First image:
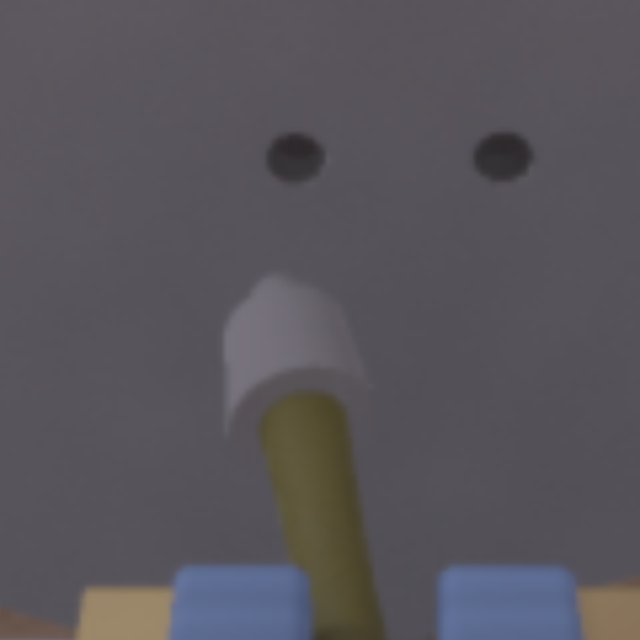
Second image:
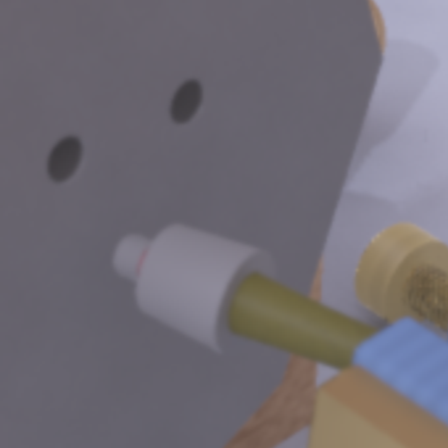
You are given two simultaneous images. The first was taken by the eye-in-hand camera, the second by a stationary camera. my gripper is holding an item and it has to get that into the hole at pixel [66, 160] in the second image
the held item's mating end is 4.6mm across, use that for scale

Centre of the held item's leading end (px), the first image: x=277, y=293
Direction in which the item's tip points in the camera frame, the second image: [-0.86, -0.37, 0.34]

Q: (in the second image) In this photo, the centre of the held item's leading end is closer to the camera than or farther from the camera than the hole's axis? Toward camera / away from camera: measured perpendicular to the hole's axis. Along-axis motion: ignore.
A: Farther

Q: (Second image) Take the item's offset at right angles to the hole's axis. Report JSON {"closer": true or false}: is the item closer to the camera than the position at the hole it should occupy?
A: {"closer": false}
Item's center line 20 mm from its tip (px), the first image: x=313, y=474
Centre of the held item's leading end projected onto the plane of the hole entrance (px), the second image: x=59, y=217
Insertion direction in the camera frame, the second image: [-0.77, -0.43, 0.48]
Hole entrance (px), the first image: x=295, y=160
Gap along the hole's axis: 10.1 mm
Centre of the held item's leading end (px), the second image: x=125, y=253

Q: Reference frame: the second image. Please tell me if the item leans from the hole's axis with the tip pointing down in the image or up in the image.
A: Down

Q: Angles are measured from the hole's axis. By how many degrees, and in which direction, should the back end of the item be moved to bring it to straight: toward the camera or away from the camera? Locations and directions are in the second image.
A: 9°, toward the camera

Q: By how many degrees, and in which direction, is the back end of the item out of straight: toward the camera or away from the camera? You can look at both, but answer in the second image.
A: 9°, away from the camera
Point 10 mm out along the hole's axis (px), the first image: x=291, y=228
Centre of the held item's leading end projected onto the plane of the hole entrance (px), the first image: x=282, y=221
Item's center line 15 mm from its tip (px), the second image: x=244, y=302

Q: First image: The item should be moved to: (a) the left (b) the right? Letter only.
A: b

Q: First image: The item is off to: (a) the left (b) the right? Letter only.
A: a
